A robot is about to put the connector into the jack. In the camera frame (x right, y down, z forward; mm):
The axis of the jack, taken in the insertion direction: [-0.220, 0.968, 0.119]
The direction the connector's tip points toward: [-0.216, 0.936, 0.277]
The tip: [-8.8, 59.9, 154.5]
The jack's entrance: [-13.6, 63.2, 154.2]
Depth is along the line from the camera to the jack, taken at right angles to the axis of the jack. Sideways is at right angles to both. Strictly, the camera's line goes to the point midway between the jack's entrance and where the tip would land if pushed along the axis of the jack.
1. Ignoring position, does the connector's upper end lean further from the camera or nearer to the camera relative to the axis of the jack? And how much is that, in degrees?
nearer, 9°
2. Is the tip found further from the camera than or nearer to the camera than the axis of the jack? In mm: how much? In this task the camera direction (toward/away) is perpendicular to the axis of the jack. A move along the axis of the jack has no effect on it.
further, 0.9 mm
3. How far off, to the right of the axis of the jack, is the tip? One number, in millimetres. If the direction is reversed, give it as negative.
4.0
